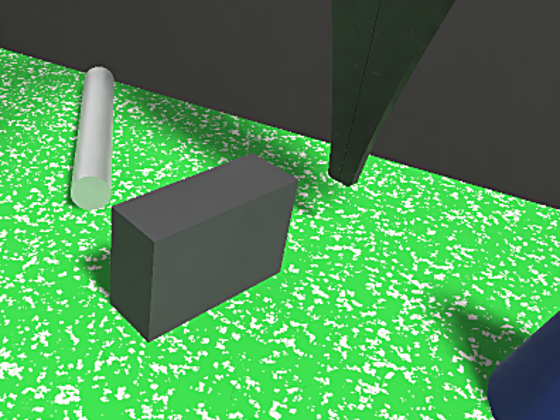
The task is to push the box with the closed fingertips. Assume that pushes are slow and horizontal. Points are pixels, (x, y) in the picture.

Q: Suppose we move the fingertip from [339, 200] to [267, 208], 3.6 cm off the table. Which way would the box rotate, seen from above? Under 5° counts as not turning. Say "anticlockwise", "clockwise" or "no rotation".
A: no rotation
